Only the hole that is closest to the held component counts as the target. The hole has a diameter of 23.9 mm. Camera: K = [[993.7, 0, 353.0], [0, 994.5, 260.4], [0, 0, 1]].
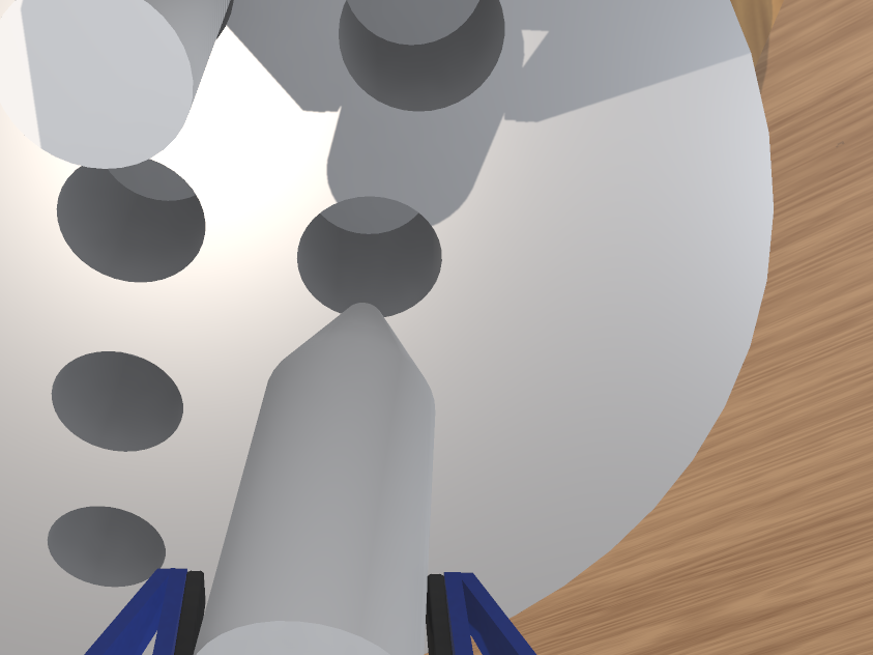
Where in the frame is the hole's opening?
(369,259)
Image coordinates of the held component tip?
(363,318)
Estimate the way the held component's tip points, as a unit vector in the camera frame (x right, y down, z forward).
[0.10, -0.53, 0.84]
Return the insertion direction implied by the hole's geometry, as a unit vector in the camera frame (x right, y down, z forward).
[0.01, -0.54, 0.84]
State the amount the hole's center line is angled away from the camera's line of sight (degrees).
33°
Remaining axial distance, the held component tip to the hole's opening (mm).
18.7 mm
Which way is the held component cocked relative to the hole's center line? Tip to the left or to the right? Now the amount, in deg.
right, 5°
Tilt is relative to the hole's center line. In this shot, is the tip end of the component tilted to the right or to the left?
It's tilted to the right.
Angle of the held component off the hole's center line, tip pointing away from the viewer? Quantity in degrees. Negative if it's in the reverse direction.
0
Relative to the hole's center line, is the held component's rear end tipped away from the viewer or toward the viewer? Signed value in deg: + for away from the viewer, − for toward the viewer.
0
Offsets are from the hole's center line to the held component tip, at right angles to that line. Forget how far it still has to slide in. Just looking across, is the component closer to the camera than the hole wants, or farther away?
closer
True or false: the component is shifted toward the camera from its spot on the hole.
True
